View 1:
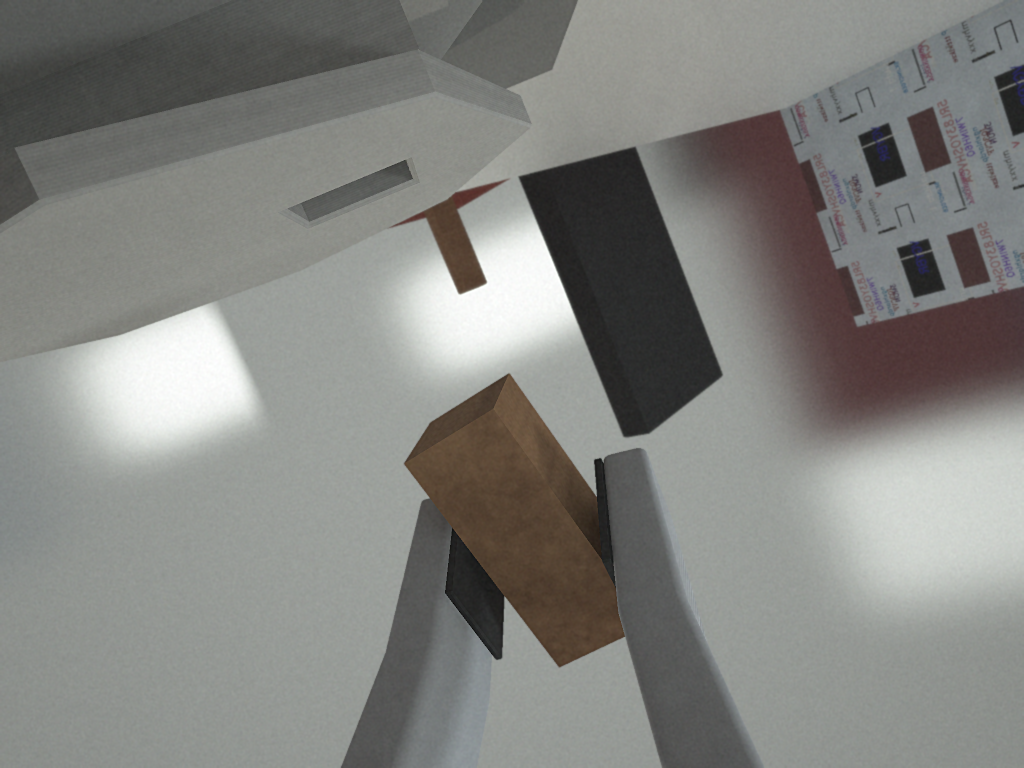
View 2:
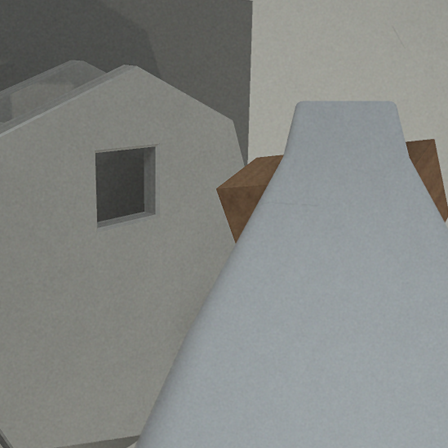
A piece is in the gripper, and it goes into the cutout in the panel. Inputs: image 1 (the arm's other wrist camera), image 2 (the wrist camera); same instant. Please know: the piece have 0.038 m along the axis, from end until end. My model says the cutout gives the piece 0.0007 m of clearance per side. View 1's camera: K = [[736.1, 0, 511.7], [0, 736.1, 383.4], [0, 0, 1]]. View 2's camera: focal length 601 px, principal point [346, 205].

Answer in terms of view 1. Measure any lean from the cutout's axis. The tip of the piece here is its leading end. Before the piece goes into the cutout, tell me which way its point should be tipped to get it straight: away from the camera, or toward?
Away
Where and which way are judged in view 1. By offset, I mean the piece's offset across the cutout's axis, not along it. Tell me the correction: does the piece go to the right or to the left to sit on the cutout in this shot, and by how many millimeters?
To the left, 1 millimeter
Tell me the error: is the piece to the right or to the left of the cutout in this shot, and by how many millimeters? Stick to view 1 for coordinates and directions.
To the right, 1 millimeter
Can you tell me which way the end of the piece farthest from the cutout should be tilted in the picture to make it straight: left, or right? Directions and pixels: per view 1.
Left
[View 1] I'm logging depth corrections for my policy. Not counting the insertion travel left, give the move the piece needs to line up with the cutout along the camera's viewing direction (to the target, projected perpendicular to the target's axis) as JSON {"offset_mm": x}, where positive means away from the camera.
{"offset_mm": -1}
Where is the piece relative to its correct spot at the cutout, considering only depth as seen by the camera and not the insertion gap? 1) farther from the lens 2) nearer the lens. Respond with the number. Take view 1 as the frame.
1
